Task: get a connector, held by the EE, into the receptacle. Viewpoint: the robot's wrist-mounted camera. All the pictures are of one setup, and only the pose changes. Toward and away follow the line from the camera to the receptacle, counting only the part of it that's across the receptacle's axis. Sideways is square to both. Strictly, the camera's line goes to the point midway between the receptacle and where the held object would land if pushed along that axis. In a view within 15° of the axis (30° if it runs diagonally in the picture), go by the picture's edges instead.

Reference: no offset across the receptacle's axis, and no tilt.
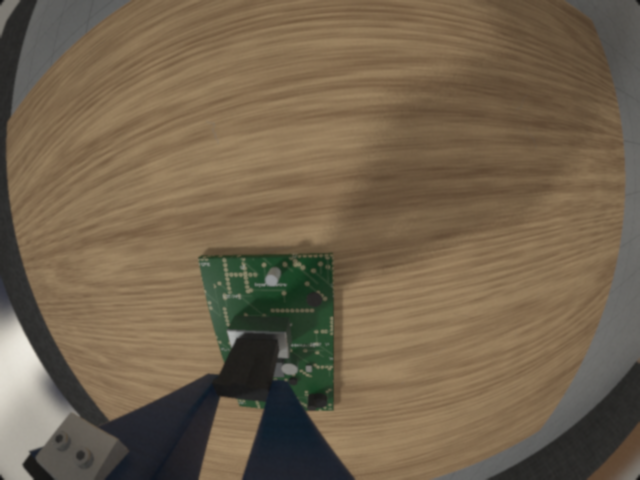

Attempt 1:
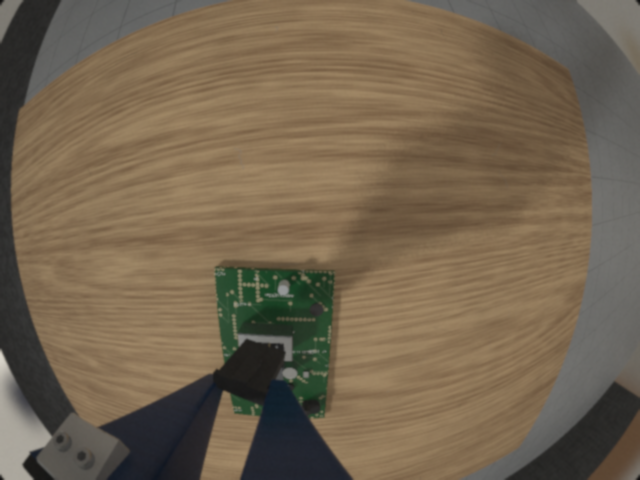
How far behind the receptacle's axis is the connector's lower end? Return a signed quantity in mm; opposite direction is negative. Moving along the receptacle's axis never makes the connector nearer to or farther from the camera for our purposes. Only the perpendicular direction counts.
-5
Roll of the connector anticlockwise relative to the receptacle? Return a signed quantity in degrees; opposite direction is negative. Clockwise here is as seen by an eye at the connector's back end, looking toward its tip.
-10
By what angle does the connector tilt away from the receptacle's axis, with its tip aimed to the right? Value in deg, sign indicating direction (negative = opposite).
12
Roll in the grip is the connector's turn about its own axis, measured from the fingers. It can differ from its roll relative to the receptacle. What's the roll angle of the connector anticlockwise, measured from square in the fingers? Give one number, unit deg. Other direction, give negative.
-15
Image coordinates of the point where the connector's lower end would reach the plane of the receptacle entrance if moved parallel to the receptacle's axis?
[267, 339]
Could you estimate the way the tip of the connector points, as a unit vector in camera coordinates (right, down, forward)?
[0.15, -0.12, 0.98]
